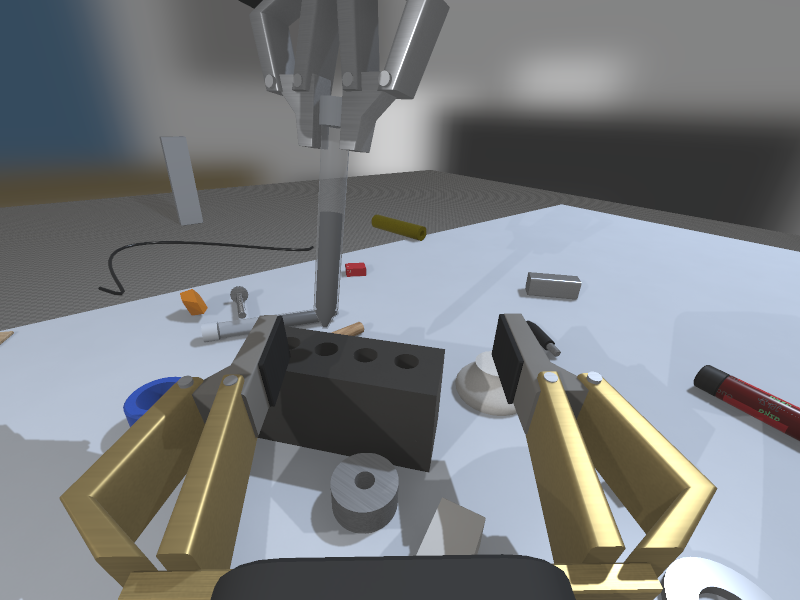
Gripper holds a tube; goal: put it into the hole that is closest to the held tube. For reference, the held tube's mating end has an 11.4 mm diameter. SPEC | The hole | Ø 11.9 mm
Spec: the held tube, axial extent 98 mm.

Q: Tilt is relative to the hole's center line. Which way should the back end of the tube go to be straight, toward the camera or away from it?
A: Toward the camera, by 5°.
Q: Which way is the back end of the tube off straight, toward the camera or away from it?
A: Away from the camera, by 5°.
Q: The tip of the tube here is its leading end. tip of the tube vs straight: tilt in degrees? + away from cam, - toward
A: -5°
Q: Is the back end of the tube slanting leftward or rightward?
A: It slants rightward.
